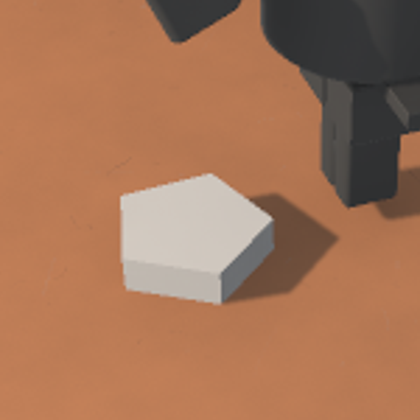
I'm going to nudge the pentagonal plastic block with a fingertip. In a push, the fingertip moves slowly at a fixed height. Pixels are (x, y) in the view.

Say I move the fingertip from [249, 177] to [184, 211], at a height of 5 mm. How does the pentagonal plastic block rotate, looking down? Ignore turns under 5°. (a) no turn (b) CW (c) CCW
c
